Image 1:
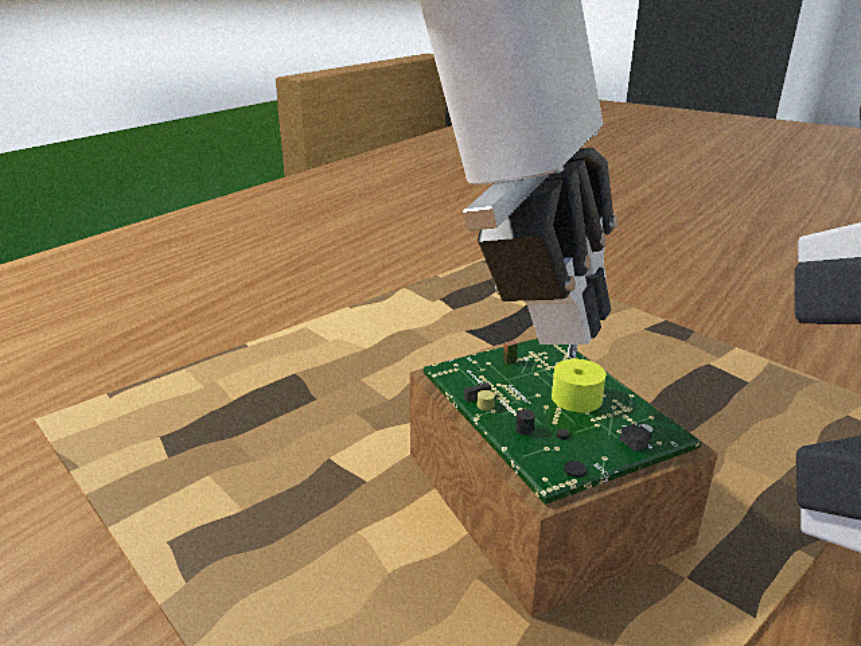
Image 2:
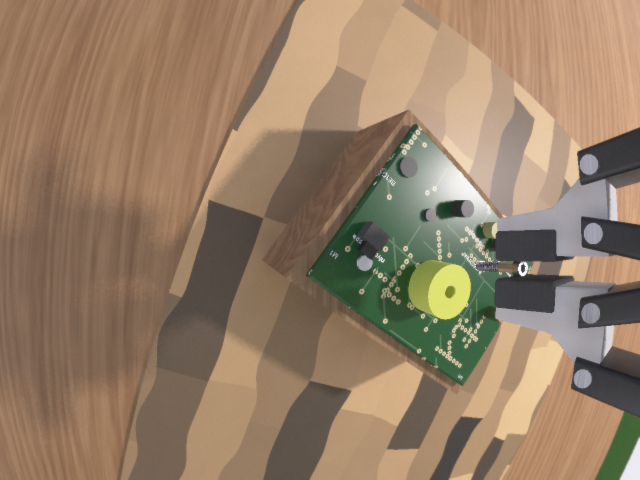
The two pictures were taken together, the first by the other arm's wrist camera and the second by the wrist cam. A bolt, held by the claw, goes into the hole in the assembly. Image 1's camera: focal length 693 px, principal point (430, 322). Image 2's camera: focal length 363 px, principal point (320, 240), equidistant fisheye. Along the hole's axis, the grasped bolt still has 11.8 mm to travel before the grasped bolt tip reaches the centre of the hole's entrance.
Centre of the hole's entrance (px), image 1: (579, 371)
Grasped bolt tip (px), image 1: (572, 356)
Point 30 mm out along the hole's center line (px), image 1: (588, 298)
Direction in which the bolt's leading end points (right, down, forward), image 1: [0.05, 0.85, 0.53]
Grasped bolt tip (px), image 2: (479, 265)
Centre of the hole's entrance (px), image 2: (450, 292)
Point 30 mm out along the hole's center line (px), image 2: (517, 313)
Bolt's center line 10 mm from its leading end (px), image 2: (503, 267)
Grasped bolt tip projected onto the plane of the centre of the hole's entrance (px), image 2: (454, 260)
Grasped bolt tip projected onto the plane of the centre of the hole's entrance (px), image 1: (569, 384)
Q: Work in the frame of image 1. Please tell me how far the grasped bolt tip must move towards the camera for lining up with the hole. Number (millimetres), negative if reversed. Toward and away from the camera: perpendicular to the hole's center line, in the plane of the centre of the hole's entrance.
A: -10.0
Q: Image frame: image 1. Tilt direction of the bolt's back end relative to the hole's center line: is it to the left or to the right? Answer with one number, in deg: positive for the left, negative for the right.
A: 2
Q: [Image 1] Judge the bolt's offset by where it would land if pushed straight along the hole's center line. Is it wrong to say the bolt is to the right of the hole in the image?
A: Yes
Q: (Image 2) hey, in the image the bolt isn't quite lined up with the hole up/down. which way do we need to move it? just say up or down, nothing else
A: down
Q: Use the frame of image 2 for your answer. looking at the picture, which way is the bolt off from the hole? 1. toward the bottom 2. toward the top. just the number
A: 2
